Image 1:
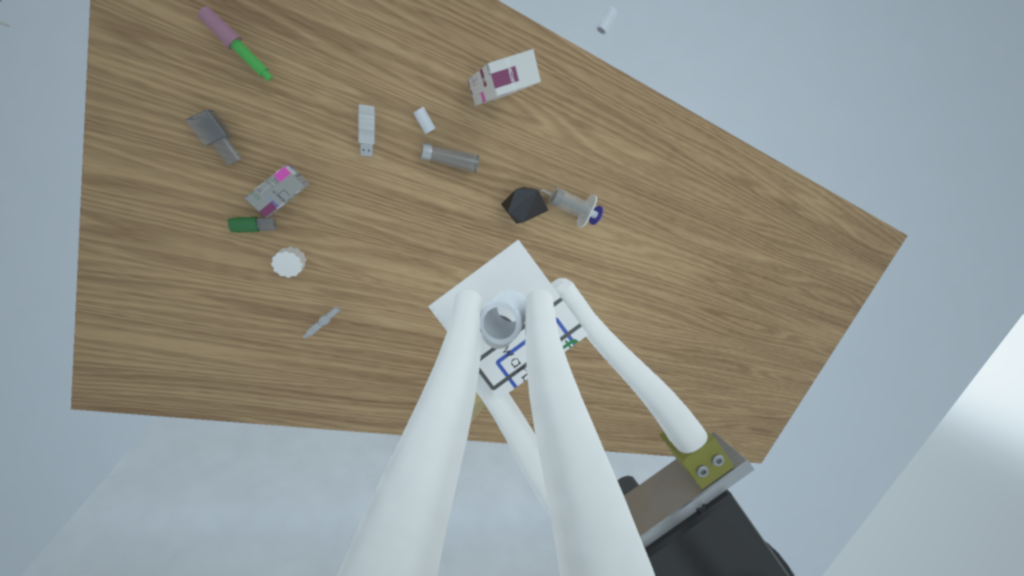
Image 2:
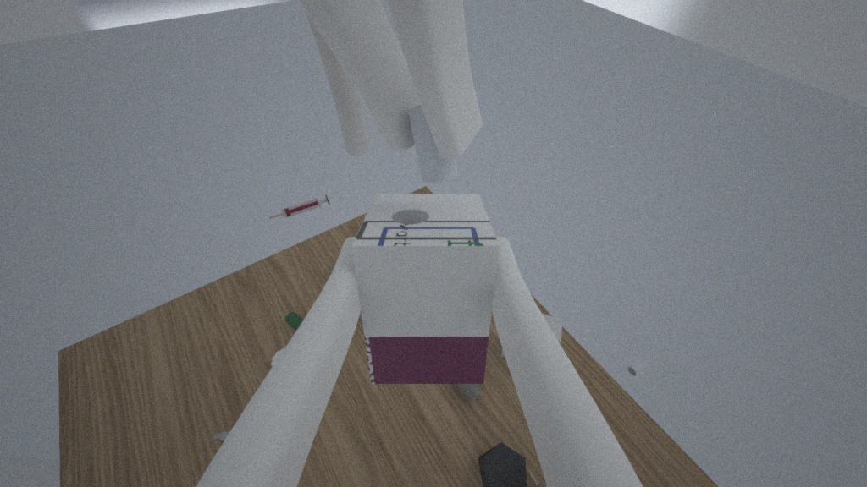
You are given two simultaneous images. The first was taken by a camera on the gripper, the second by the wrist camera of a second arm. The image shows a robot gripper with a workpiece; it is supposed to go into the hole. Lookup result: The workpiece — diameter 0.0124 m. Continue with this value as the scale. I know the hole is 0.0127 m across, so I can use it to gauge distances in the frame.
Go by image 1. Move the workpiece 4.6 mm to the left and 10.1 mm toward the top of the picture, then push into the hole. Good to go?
Not yet. That move goes the wrong way. Swing the workpiece's back end 8° to the right and 5° toward the top of the picture, pivoting on its tip. Shift the workpiece 4.6 mm to the left and 10.1 mm toward the bottom of the picture. Then guide it straight in.

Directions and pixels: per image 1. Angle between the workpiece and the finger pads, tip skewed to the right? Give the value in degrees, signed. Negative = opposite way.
+8

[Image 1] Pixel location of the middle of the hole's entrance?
(498, 331)

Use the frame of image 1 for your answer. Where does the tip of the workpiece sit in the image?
(510, 308)

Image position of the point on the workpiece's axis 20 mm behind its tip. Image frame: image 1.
(501, 321)

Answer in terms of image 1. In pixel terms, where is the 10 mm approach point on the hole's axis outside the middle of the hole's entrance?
(497, 336)

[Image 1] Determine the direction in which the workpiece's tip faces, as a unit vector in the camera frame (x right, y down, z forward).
[0.13, -0.13, 0.98]

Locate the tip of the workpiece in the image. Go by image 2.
(439, 176)

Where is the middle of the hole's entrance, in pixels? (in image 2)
(410, 216)

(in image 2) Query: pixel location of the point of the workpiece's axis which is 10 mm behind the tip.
(434, 146)

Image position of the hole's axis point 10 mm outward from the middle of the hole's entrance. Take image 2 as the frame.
(409, 188)

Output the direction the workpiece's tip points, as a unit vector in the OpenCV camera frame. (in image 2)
[0.16, 0.88, 0.46]

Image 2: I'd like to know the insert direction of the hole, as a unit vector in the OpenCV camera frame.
[0.00, 0.88, 0.47]

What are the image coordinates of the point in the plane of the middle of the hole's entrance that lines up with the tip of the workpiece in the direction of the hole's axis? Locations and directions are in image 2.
(438, 210)

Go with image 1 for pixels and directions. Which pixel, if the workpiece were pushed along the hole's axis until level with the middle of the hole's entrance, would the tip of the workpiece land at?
(510, 304)
